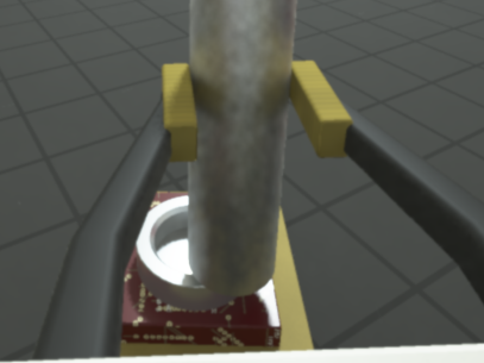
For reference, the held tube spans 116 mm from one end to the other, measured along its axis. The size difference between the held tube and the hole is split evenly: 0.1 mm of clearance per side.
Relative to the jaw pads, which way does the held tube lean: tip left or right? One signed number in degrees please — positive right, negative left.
0
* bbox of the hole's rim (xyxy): [153, 207, 235, 270]
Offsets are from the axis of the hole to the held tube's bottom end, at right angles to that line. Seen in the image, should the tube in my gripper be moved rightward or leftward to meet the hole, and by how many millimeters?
Leftward, 14.8 mm
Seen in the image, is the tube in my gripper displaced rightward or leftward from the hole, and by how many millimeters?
Rightward, 14.8 mm
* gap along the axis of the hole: 2.3 mm
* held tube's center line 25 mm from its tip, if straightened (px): (233, 208)
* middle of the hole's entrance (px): (194, 236)
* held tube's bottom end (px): (230, 259)
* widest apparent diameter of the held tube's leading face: 88 px
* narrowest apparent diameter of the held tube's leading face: 67 px
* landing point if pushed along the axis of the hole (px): (230, 263)
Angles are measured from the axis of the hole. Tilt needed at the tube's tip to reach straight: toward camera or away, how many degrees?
Away, 2°
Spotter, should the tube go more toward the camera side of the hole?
No
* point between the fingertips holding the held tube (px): (238, 78)
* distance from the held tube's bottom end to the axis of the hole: 19.5 mm
